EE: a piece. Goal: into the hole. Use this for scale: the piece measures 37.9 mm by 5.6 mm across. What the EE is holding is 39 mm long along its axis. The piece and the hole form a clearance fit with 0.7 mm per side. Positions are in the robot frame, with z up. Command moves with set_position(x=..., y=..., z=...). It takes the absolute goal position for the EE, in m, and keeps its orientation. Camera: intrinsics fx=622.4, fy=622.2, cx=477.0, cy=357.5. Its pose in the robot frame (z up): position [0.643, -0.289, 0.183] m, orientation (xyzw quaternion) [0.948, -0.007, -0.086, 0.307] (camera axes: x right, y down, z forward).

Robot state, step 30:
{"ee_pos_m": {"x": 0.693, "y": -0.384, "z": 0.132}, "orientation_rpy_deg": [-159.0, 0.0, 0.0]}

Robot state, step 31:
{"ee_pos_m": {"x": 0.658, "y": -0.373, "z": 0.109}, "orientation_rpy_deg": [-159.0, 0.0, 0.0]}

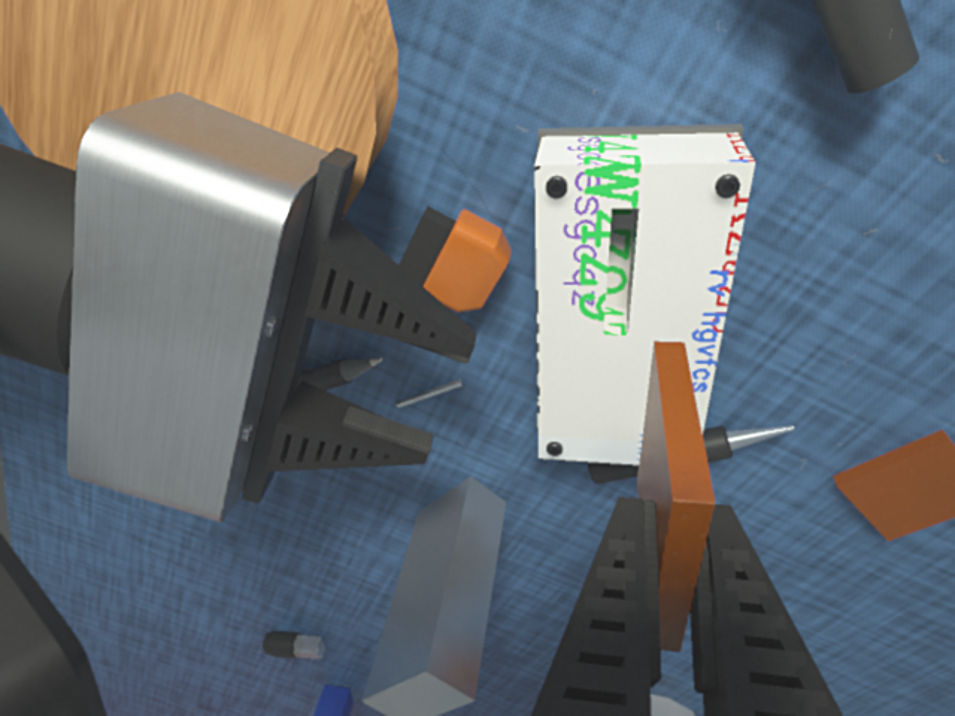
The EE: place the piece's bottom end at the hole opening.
set_position(x=0.651, y=-0.371, z=0.053)
